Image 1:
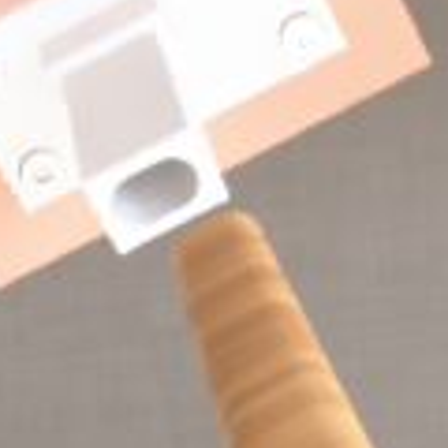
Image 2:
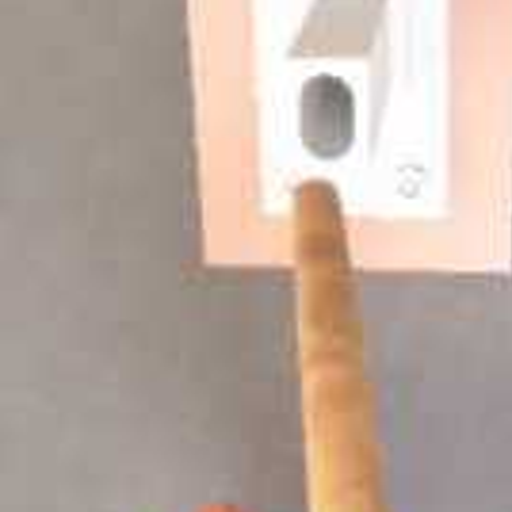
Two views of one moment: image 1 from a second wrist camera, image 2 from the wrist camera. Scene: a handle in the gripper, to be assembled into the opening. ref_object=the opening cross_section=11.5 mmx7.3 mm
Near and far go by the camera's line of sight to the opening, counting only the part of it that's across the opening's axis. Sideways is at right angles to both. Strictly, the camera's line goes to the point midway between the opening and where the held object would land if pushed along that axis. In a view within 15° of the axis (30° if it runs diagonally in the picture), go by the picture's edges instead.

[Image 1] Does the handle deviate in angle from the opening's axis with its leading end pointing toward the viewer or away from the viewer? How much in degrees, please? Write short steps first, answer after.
If it were straight, the handle would be seen about 29° from end-on
It's seen about 19° from end-on
Its rear end leans 29 - 19 = 10° toward the viewer, so its leading end points away from the viewer
Answer: Away, 10 degrees
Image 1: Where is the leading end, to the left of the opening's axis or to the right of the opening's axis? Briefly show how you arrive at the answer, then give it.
Leading end at (211,236), opening at (155,192)
Gap along the axis ≈ 16.7 mm
Pushed straight in, it lands at (189,170)
Its miss has a component of 39.4 px to the right
Scale that way ≈ 8.42 px/mm
Offset = 39.4 / 8.42 = 4.7 mm
Answer: Right
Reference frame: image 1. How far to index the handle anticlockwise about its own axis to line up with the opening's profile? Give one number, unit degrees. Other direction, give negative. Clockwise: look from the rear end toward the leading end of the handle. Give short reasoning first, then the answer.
Across its leading end, its midline runs from (186,249) to (235,223)
Matched to the opening, that would run from (187,249) to (235,222)
So it's rolled about 0°
Answer: 0
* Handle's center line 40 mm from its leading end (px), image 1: (272,389)
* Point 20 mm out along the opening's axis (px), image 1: (177,275)
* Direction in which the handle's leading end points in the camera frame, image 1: [-0.11, -0.13, 0.99]
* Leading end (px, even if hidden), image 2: (315,203)
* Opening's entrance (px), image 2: (326,118)
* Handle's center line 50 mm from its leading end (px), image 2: (339,433)
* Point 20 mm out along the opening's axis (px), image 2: (306,173)
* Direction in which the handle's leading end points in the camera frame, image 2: [-0.12, -0.50, 0.86]
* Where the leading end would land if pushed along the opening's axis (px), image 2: (331,156)
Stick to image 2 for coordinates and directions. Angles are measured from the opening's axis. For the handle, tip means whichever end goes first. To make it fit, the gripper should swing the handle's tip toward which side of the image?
Right
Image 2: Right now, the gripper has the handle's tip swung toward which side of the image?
Left
